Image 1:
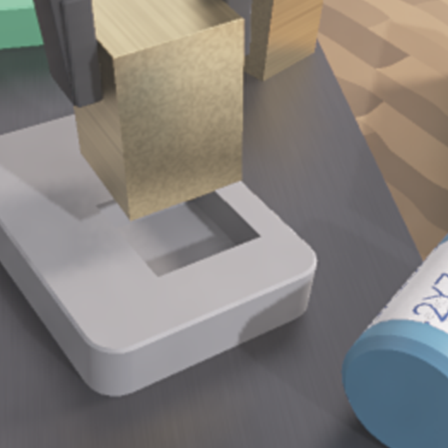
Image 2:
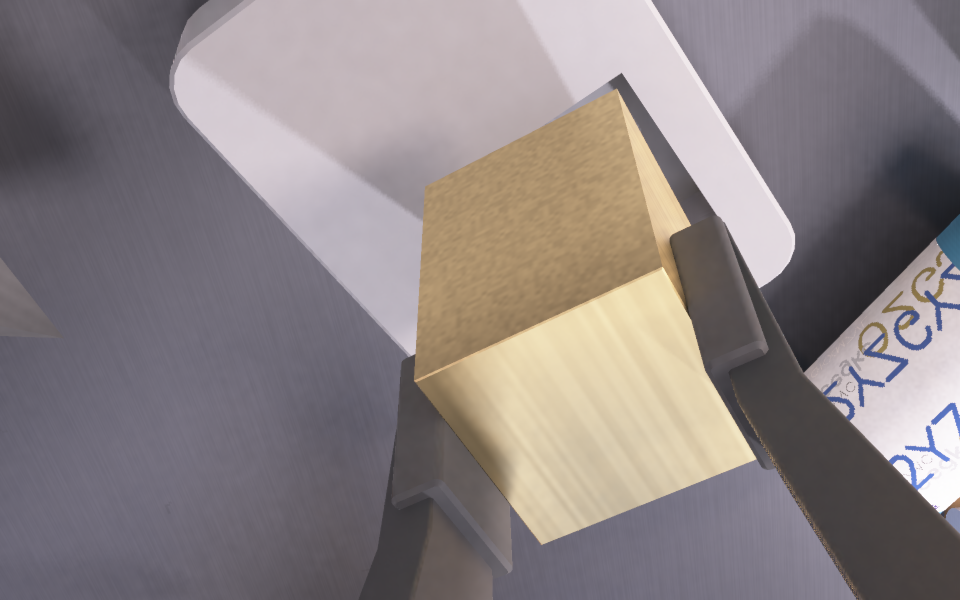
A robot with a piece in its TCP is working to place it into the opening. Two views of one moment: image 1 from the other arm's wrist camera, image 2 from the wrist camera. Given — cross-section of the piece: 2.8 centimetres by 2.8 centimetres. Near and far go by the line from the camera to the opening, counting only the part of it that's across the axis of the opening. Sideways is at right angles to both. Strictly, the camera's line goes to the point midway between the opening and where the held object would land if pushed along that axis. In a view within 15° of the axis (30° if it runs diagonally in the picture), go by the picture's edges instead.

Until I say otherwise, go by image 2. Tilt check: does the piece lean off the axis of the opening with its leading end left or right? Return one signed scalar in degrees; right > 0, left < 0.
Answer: 6
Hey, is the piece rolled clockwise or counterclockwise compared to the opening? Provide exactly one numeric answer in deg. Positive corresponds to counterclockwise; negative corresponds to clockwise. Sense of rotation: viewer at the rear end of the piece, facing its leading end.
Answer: -5
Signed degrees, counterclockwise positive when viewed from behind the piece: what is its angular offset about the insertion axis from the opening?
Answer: -5
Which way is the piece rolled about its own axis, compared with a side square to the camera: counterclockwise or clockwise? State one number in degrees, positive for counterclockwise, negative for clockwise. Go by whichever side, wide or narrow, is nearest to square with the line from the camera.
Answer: 20
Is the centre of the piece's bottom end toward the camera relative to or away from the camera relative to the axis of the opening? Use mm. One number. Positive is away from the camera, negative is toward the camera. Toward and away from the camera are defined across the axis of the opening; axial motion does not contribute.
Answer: -6
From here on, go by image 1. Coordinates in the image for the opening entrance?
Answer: (178, 220)
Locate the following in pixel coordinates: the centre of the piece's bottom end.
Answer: (159, 167)
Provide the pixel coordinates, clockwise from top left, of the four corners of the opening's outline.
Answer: (95, 205), (195, 171), (261, 236), (157, 277)
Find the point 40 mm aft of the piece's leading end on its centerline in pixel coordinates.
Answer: (148, 9)
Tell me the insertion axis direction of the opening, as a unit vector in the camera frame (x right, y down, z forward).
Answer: [-0.07, 0.72, 0.69]
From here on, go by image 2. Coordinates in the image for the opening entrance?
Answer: (587, 203)
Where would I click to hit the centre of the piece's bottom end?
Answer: (568, 219)
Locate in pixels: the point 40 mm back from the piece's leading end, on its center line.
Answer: (595, 413)
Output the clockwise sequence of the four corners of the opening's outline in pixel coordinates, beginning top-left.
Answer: (450, 187), (621, 72), (719, 218), (558, 319)
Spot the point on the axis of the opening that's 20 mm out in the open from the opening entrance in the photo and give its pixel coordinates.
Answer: (615, 275)
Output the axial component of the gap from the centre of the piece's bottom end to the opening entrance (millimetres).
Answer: 12 mm
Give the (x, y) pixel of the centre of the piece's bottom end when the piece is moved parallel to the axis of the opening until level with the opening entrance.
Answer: (553, 178)
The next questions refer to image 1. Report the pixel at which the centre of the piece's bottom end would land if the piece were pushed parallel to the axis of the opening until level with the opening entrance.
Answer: (157, 207)
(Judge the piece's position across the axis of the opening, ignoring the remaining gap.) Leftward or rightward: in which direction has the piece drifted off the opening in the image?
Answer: Leftward
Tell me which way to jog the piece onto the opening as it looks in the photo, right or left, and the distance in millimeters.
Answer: Right, 5 millimeters
